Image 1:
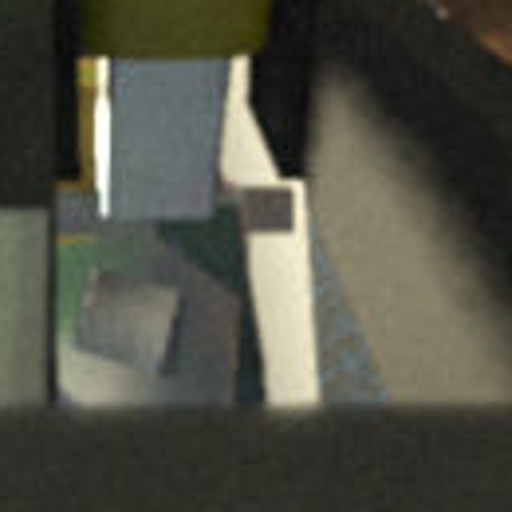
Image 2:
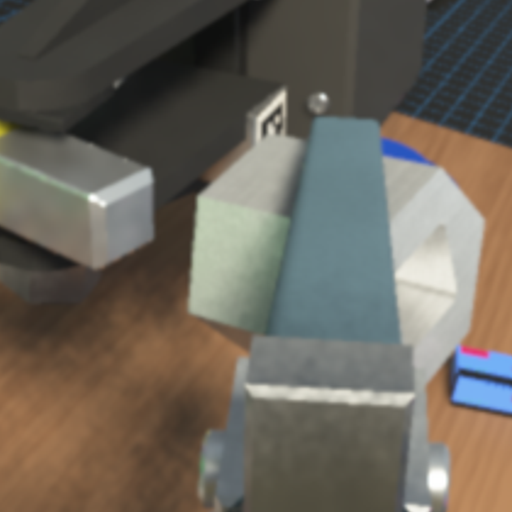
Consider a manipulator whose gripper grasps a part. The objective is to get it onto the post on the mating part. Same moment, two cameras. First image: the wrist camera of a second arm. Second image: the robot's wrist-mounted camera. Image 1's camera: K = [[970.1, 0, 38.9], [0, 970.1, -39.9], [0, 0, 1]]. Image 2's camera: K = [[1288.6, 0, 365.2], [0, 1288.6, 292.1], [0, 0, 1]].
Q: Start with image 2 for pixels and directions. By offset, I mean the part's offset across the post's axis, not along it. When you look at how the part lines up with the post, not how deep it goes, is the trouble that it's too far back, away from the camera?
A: Yes
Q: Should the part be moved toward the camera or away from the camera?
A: toward the camera
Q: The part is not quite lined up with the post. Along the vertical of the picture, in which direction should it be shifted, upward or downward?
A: Downward
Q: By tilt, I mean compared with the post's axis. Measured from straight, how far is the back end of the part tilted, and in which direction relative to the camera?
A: 4.2°, toward the camera
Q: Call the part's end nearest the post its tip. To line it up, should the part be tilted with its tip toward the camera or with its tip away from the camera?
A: Tilt it 4.2° with its tip toward the camera.
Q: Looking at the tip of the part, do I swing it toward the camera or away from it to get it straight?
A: Toward
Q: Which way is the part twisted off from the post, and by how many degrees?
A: Counterclockwise, 12.9°
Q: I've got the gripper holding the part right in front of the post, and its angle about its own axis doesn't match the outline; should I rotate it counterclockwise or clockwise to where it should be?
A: Rotate it 12.9° clockwise.
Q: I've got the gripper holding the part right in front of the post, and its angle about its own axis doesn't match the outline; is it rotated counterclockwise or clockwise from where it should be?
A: It's rotated 12.9° counterclockwise from where it should be.
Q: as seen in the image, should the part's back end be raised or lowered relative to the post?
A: it should be lowered.
